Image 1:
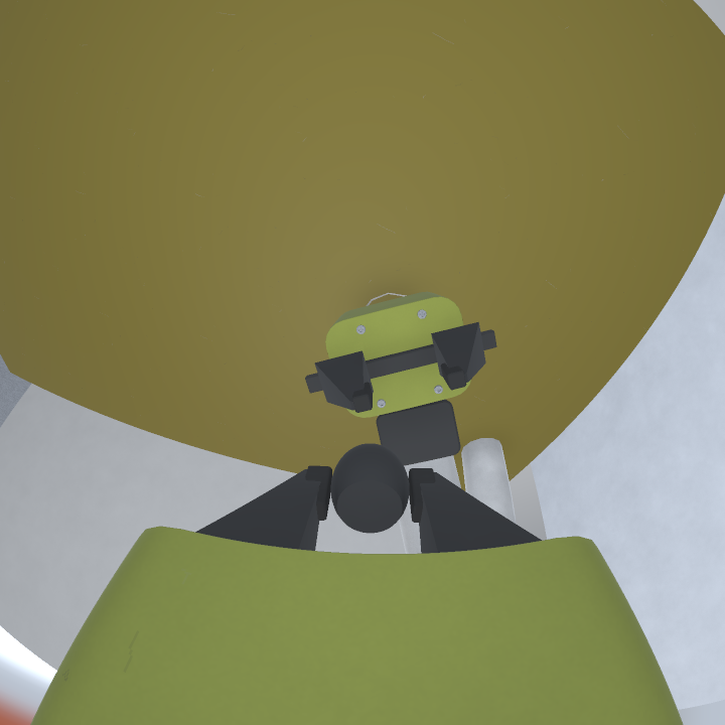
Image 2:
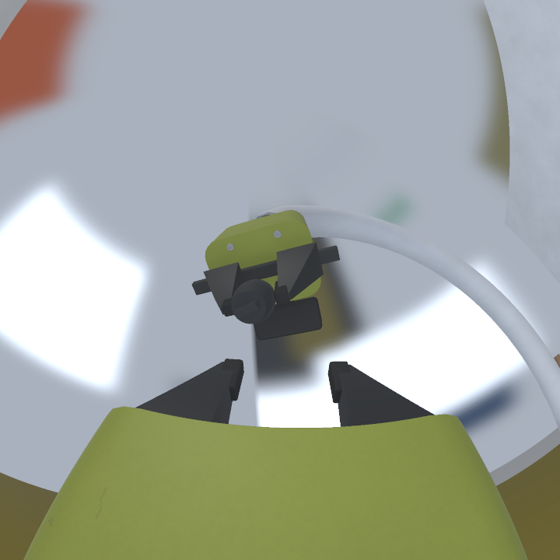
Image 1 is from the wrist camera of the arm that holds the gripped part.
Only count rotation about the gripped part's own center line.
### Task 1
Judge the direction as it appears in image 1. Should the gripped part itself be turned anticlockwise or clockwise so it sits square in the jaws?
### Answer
anticlockwise
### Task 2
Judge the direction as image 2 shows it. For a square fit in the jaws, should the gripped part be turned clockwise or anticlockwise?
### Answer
clockwise
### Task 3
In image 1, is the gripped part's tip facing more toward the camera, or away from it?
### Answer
away
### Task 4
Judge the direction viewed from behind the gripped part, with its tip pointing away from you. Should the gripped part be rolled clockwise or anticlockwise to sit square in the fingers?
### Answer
anticlockwise
